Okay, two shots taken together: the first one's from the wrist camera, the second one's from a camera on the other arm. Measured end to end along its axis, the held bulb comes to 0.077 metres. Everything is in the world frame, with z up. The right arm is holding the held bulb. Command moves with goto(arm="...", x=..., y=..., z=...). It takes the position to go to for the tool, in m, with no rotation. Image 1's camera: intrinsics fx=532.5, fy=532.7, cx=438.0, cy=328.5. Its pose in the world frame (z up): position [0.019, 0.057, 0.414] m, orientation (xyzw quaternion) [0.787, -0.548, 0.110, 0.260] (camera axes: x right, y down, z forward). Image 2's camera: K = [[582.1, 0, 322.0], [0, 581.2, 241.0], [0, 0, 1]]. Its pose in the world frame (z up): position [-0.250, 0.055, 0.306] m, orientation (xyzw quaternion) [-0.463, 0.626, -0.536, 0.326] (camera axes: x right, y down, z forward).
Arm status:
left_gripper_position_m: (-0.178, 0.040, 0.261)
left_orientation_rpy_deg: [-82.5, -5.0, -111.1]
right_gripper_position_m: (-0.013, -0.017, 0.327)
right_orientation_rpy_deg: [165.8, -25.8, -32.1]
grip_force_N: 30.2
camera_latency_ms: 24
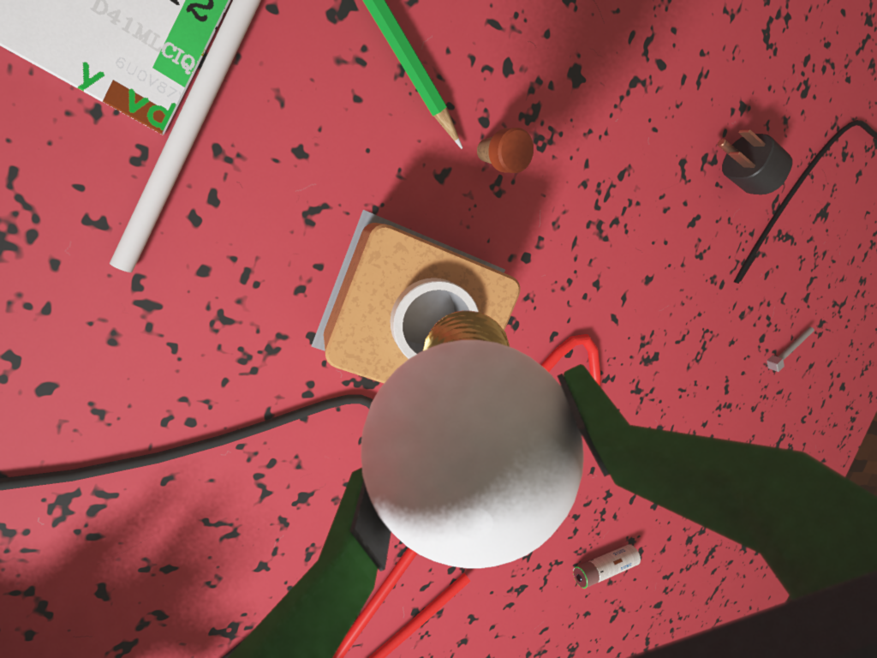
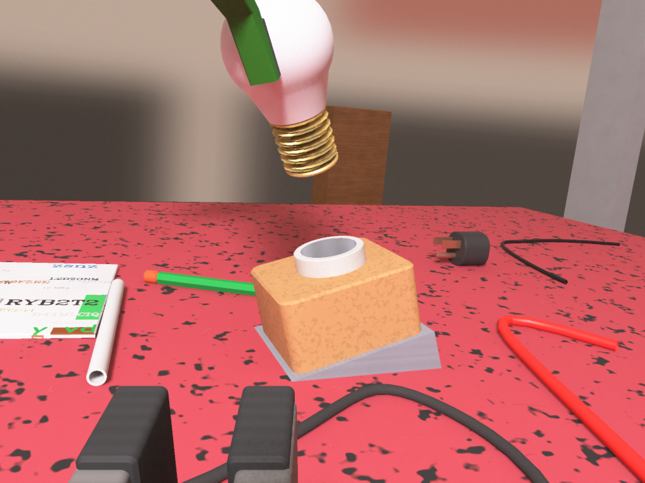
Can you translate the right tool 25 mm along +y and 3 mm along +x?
goto(arm="right", x=-0.010, y=0.008, z=0.327)
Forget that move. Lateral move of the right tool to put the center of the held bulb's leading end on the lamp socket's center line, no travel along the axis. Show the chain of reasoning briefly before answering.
Now at (-0.013, -0.017, 0.327)
Move by (-0.001, -0.001, 0.000)
x: -0.013 - 0.001 = -0.014
y: -0.017 - 0.001 = -0.018
z: 0.327 + 0.000 = 0.327
Final answer: goto(arm="right", x=-0.014, y=-0.018, z=0.327)
